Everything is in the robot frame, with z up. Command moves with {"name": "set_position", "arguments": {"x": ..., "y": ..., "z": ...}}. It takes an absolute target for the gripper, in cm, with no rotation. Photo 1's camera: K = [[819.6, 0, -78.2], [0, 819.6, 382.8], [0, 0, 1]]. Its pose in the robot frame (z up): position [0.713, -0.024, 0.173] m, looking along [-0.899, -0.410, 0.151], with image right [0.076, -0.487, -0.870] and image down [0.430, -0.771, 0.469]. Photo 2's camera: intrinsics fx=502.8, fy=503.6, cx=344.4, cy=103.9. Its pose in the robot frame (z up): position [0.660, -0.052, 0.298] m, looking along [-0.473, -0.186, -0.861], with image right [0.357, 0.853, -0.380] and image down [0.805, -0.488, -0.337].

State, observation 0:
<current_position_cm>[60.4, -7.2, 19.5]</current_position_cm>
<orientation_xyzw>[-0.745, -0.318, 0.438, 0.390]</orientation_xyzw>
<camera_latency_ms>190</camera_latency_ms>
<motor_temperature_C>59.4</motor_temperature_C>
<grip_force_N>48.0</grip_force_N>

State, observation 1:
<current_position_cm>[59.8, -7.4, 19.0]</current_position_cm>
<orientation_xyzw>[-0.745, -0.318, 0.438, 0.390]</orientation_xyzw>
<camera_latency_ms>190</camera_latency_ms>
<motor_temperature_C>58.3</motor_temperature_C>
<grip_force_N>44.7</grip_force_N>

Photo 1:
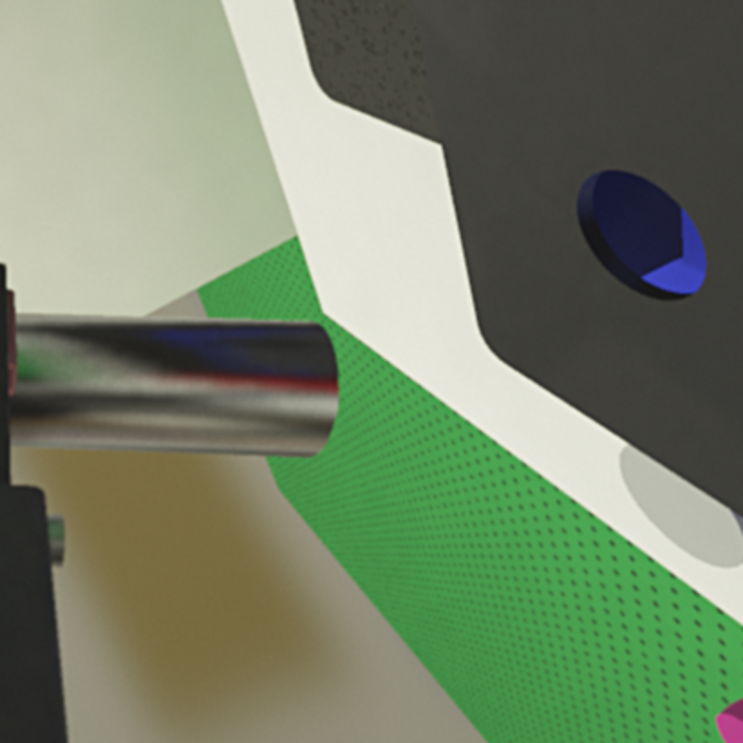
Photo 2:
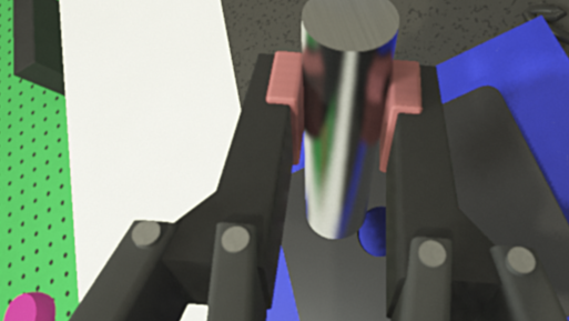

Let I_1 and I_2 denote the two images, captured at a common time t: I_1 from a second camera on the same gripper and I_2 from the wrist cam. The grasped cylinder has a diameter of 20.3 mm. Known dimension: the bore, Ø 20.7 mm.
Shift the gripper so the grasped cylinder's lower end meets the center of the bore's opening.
{"name": "set_position", "arguments": {"x": 59.9, "y": -7.5, "z": 14.2}}
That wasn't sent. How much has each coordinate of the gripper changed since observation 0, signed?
[-0.6, -0.2, -0.5]
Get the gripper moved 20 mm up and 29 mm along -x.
{"name": "set_position", "arguments": {"x": 56.9, "y": -7.4, "z": 21.0}}
